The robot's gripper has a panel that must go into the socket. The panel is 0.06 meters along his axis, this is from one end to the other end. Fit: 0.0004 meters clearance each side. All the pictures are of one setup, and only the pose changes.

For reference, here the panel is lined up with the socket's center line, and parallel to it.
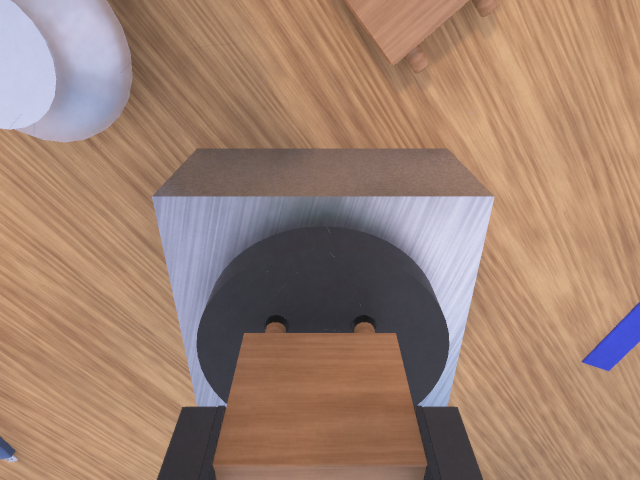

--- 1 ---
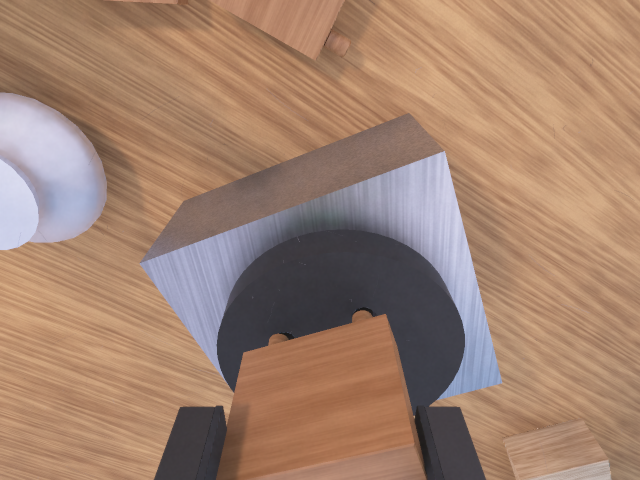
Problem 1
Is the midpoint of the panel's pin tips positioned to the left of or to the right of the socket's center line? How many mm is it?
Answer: 1 mm left

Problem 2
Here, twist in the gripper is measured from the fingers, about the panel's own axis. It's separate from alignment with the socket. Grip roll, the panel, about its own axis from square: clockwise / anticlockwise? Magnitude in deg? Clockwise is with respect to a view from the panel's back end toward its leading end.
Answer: 20 degrees anticlockwise

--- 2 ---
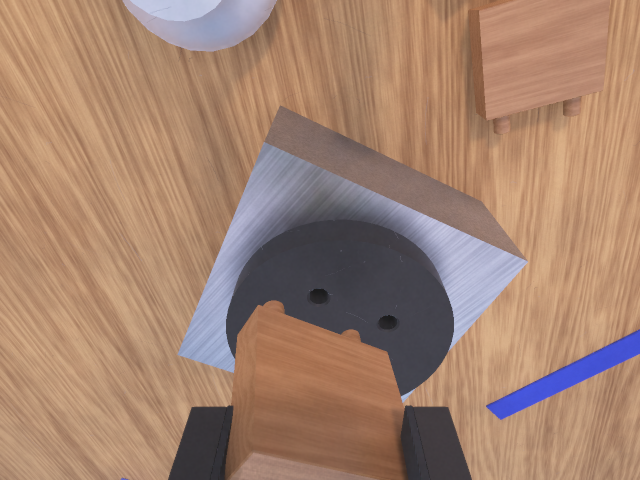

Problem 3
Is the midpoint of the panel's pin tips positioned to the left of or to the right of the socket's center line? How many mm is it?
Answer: 17 mm left

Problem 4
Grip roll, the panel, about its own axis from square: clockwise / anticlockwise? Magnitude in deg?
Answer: 32 degrees clockwise

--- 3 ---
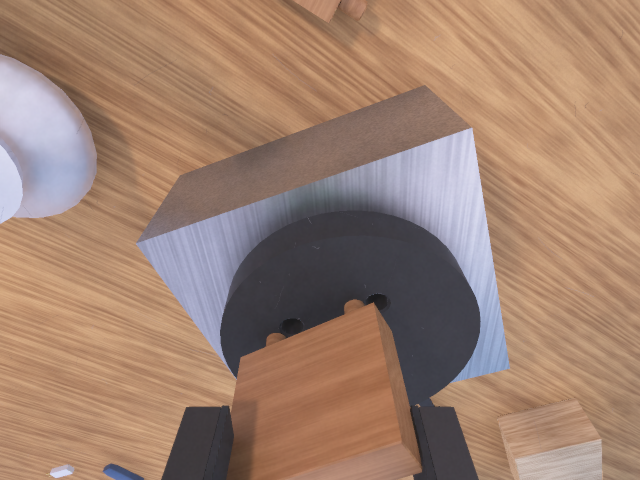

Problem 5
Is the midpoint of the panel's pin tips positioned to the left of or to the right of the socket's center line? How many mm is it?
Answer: 8 mm left

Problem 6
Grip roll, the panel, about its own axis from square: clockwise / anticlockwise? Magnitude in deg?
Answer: 29 degrees anticlockwise

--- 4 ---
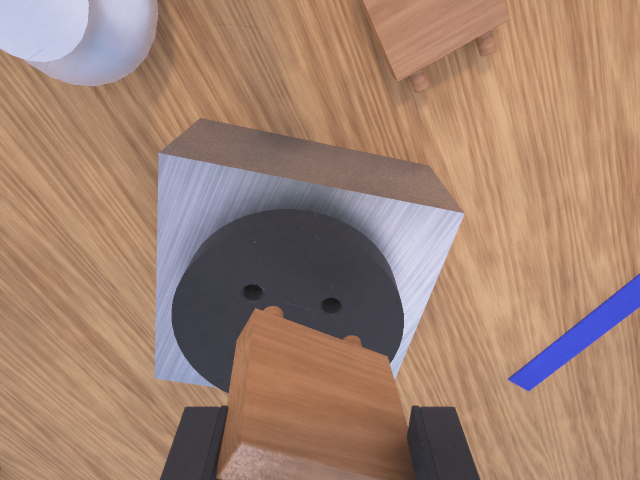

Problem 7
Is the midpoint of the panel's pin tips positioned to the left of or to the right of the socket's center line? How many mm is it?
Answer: 9 mm right

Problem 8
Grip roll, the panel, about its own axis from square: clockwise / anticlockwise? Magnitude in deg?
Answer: 29 degrees clockwise

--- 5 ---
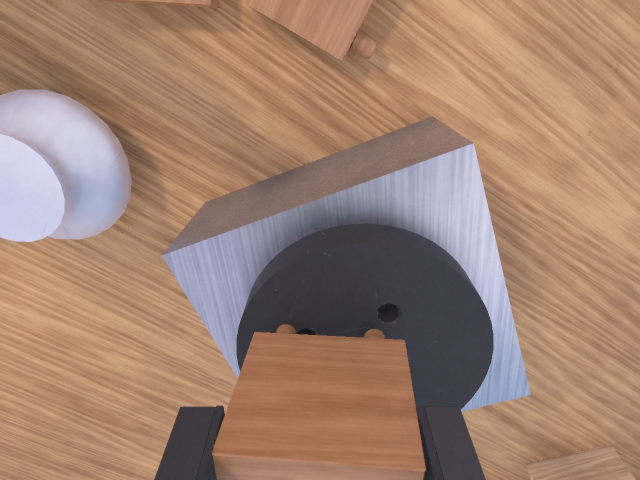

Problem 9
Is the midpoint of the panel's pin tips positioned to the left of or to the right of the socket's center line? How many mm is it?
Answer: 7 mm left

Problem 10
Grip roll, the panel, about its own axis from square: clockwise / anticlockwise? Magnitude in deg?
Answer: 0 degrees

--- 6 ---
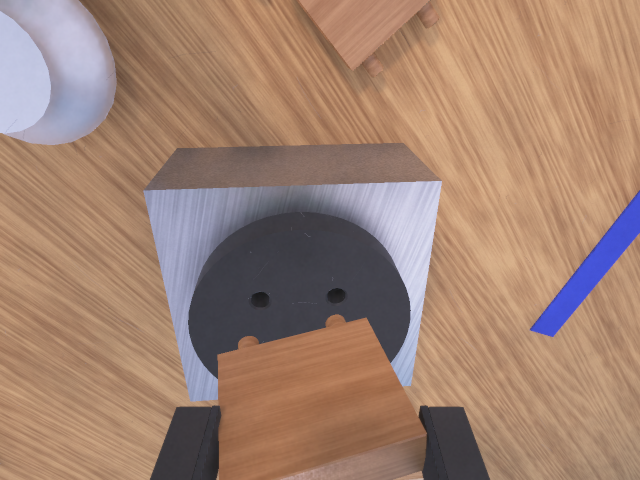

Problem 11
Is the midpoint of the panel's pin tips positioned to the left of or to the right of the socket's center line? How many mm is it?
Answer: 3 mm left

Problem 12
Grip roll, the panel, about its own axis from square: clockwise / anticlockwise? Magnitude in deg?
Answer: 7 degrees anticlockwise

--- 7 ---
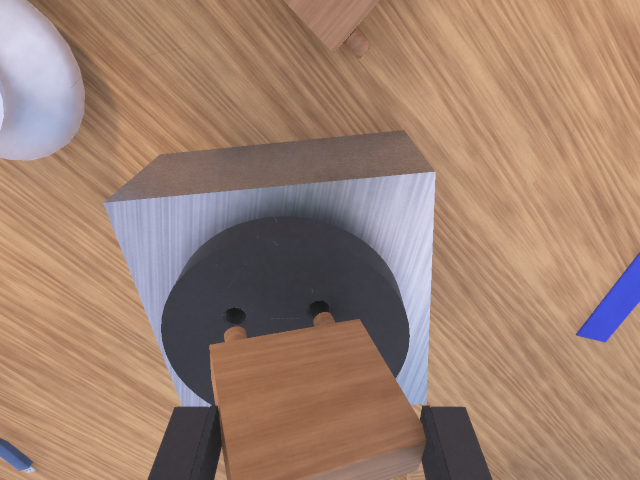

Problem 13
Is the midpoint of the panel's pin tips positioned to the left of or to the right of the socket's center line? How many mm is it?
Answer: 2 mm right

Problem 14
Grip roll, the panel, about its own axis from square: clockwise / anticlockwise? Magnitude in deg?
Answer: 7 degrees clockwise
